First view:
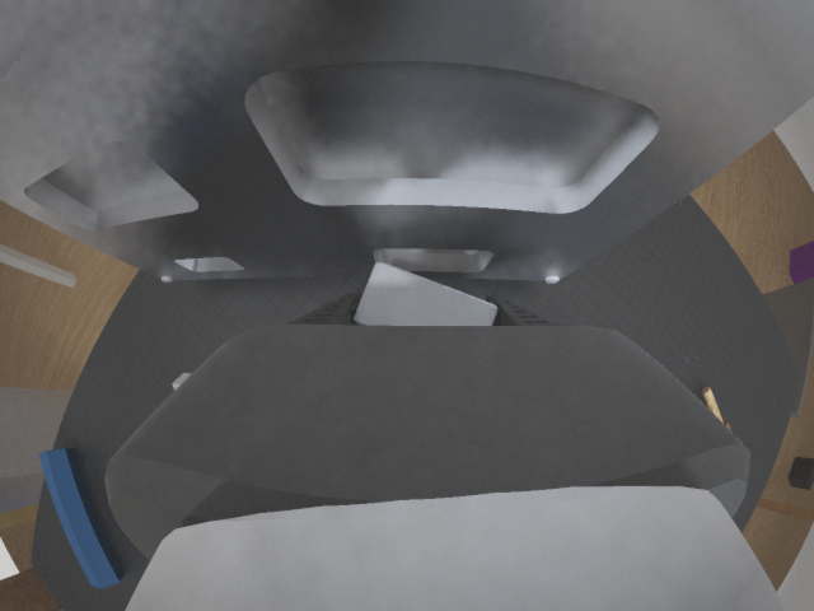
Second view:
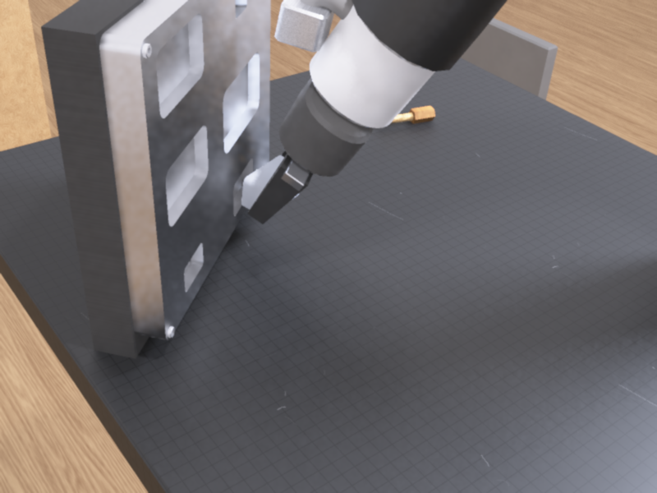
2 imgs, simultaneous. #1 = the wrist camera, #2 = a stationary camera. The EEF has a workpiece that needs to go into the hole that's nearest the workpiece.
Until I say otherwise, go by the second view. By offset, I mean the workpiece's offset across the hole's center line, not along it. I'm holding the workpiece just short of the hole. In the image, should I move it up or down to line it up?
down

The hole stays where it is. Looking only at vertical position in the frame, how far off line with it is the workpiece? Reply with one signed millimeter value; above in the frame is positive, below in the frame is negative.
+7 mm

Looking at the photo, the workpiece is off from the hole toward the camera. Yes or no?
Yes

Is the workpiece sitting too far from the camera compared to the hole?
No

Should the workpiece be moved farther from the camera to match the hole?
Yes

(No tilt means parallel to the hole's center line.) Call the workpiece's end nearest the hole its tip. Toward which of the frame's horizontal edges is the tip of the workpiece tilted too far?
Toward the top edge

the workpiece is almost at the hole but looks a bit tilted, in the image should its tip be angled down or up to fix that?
its tip should be angled down.

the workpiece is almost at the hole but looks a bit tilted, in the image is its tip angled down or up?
its tip is angled up.

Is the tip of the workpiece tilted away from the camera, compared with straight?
Yes

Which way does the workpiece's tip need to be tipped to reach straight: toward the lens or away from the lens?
Toward the lens, by 14°.

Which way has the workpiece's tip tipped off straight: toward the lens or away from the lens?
Away from the lens, by 14°.
